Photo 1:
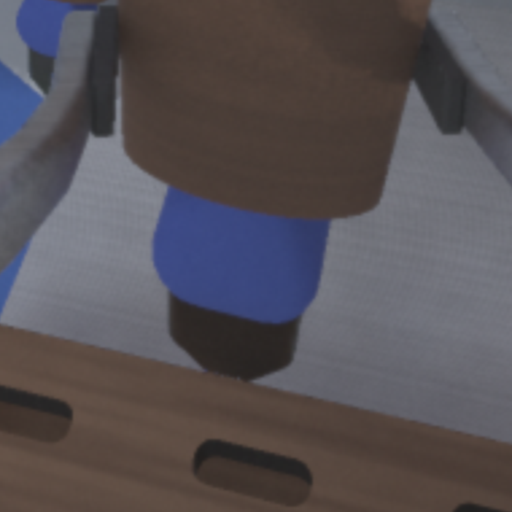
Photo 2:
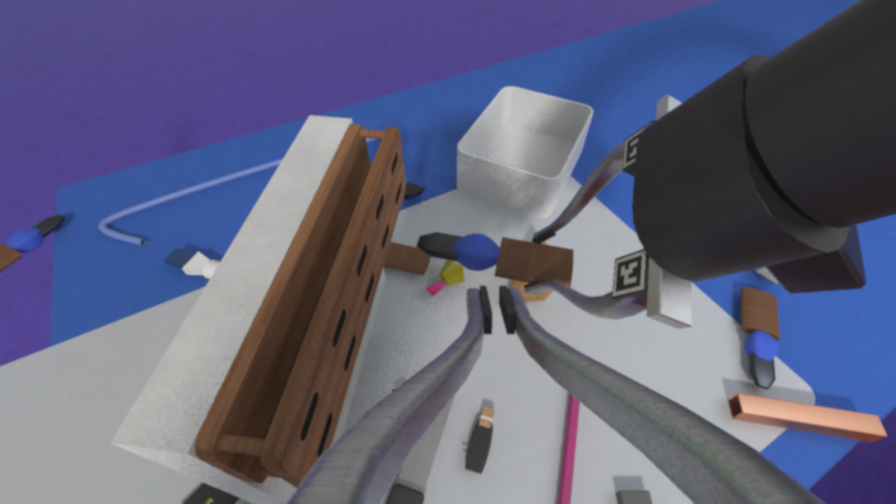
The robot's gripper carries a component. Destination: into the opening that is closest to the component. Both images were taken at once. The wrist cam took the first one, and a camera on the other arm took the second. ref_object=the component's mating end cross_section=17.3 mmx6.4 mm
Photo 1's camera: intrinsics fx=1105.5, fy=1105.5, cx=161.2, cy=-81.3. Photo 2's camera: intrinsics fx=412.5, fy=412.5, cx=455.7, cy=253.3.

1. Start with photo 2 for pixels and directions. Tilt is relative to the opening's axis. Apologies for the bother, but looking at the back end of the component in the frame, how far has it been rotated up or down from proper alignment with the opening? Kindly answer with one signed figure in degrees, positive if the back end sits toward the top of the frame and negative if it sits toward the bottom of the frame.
-5°
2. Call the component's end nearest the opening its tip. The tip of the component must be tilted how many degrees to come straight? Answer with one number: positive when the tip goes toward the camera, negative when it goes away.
+4°
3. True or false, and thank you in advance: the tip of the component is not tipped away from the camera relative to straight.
False
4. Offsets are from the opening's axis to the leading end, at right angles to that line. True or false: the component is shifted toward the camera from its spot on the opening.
False
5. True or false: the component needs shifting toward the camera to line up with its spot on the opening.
True
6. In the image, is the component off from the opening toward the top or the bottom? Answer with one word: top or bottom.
bottom
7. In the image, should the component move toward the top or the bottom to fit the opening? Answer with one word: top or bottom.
top
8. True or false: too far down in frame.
True
